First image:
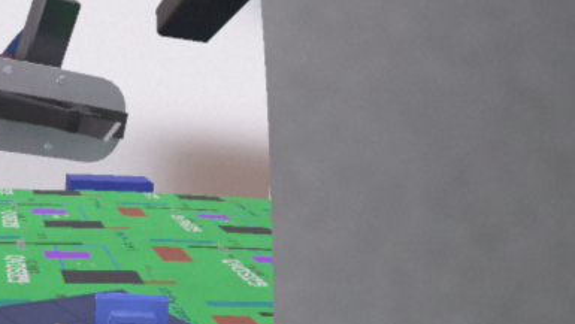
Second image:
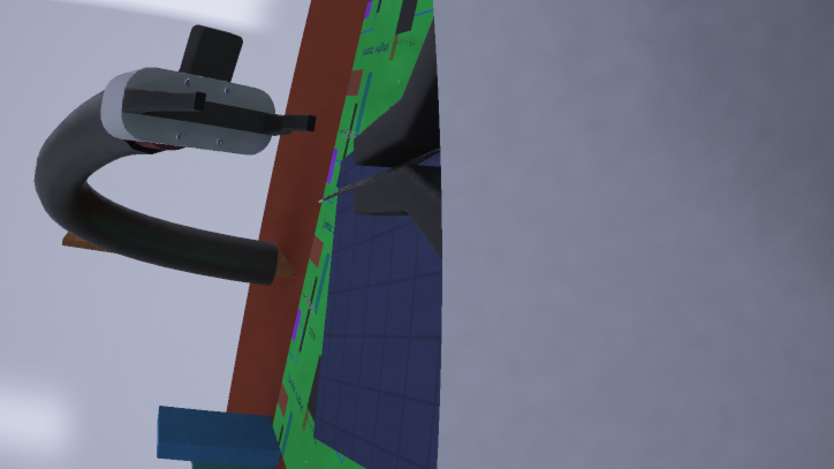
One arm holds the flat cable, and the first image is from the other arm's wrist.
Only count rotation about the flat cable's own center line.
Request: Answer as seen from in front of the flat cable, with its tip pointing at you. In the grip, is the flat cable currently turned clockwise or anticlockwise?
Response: Clockwise
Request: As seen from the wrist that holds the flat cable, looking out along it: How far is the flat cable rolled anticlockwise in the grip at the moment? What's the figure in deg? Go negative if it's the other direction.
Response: +29.2
